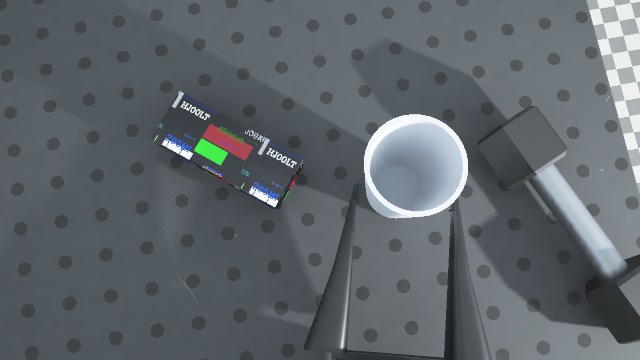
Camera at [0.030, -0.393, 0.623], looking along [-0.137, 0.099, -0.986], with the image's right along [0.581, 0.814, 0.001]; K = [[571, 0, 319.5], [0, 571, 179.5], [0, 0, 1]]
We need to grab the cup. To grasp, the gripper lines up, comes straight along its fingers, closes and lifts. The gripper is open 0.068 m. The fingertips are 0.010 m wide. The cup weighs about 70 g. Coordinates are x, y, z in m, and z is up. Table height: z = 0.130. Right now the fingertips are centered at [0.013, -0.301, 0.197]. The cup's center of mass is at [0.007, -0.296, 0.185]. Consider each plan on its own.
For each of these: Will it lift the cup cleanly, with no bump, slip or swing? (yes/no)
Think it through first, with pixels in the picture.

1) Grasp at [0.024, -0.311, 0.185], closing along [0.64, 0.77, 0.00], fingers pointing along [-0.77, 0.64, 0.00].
Open fingertips: [357, 205] and [445, 211]
Their height above the table: 0.055 m
Way in: clear.
The fingers overlap it by 0.007 m from their tips.
They only catch its edge, so the first finger pushes it aside.
Answer: no

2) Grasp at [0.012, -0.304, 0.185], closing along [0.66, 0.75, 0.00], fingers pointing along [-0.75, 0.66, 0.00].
Open fingertips: [355, 187] and [442, 195]
Their height above the table: 0.055 m
Way in: clear.
The fingers overlap it by 0.020 m from their tips.
Width at the pads: 0.055 m
Once gripped, the pads press on it about 20° from head-on.
Weight: about 70 g
Center of mass: [403, 179]
The pads can hold that.
Answer: yes

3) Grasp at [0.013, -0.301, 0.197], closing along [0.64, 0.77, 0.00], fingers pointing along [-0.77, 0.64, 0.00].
Open fingertips: [360, 183] and [450, 190]
Their height above the table: 0.067 m
Way in: clear.
The fingers overlap it by 0.023 m from their tips.
Width at the pads: 0.059 m
Once gripped, the pads press on it about 20° from head-on.
Weight: about 70 g
Center of mass: [403, 179]
The pads can hold that.
Answer: yes

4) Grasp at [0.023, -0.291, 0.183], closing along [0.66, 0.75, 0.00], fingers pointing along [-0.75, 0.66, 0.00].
Open fingertips: [377, 189] and [464, 197]
Their height above the table: 0.053 m
Way in: a finger hits the cup at [375, 203].
Answer: no

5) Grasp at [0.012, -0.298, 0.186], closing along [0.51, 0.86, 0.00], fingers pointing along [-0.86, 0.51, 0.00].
Open fingertips: [361, 189] and [448, 182]
Their height above the table: 0.056 m
Way in: clear.
The fingers overlap it by 0.025 m from their tips.
Width at the pads: 0.058 m
Once gripped, the pads press on it about 10° from head-on.
Weight: about 70 g
Center of mass: [403, 179]
The pads can hold that.
Answer: yes

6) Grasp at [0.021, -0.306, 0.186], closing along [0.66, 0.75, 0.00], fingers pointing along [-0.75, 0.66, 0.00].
Open fingertips: [360, 196] and [448, 205]
Their height above the table: 0.056 m
Way in: clear.
The fingers overlap it by 0.013 m from their tips.
They only catch its edge, so the first finger pushes it aside.
Answer: no
